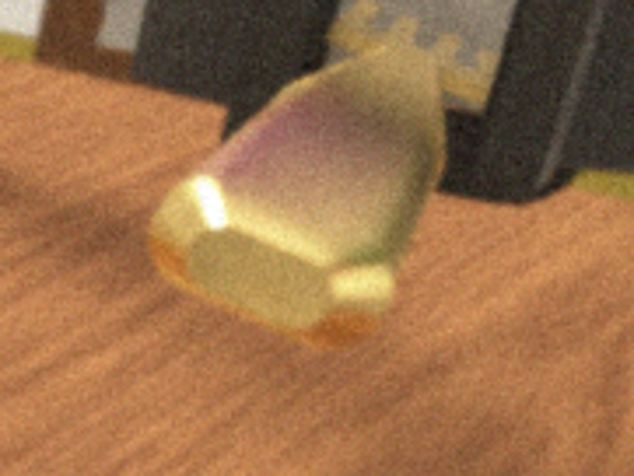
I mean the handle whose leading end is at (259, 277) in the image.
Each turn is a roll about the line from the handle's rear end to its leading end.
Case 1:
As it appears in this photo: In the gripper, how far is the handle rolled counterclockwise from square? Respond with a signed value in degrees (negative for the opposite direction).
-13
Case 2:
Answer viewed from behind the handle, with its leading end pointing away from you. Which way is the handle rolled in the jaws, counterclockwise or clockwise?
Counterclockwise
